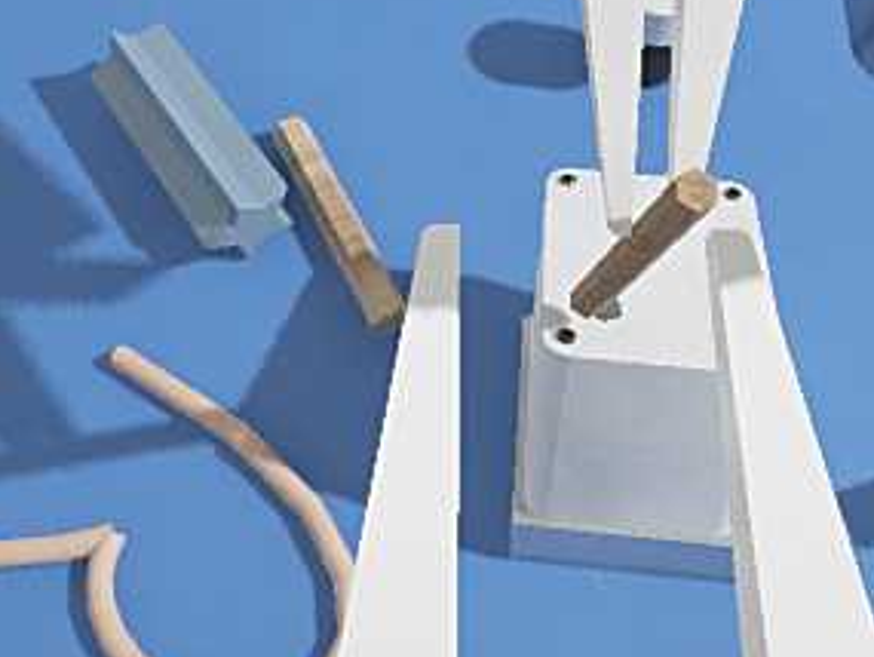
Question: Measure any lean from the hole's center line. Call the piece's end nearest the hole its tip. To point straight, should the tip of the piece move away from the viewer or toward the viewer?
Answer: toward
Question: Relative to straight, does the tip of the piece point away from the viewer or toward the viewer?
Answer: away
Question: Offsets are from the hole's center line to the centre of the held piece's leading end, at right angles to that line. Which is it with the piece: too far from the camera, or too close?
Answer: Too close to the camera, 6 mm.
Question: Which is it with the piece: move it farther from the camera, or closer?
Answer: Move it farther from the camera, 6 mm.
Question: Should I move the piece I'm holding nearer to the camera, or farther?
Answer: I should move it farther.
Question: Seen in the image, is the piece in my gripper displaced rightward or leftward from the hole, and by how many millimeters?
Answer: Leftward, 4 mm
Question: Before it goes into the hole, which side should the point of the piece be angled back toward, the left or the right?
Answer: It should be angled back toward the right.
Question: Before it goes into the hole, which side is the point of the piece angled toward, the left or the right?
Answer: It's angled toward the left.
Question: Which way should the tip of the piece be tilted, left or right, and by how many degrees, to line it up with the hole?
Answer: Right, 12.4 degrees
